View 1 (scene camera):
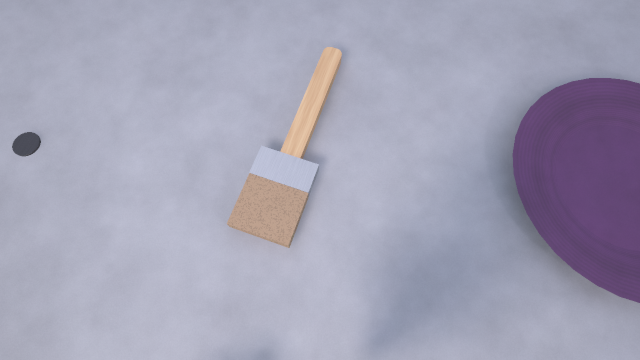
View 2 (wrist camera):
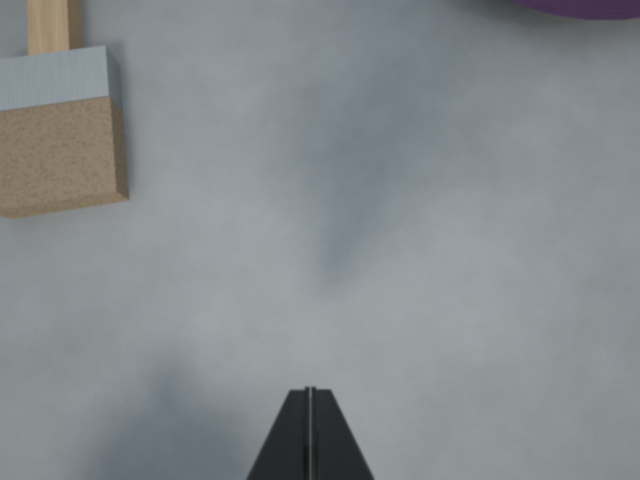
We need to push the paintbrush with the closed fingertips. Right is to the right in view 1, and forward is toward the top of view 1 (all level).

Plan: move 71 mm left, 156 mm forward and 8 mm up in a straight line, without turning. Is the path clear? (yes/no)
yes
